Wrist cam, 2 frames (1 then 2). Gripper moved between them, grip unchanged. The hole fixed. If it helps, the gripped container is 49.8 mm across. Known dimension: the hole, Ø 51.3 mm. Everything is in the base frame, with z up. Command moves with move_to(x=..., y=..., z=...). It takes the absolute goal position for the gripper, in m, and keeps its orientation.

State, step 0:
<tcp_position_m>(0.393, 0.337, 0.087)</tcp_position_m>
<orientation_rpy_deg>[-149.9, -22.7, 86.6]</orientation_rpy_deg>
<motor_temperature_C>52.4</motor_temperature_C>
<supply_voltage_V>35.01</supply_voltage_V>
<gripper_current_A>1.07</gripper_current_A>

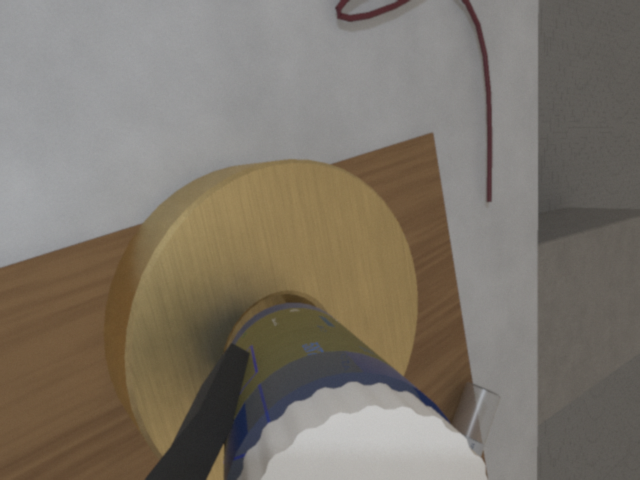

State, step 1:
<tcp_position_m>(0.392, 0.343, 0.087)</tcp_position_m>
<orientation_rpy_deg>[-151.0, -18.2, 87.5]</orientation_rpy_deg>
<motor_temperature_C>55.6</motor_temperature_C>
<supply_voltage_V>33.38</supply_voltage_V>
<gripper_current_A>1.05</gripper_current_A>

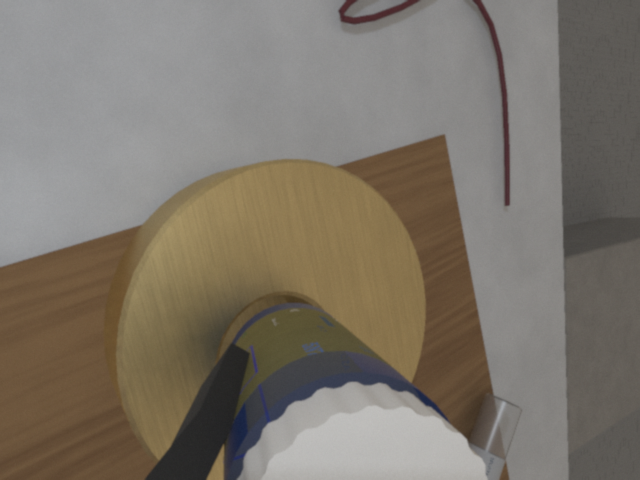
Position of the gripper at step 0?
(0.393, 0.337, 0.087)
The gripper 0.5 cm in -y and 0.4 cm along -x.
move_to(x=0.388, y=0.338, z=0.087)
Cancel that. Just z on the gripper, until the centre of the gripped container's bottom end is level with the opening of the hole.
move_to(x=0.392, y=0.343, z=0.076)
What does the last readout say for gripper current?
1.05 A
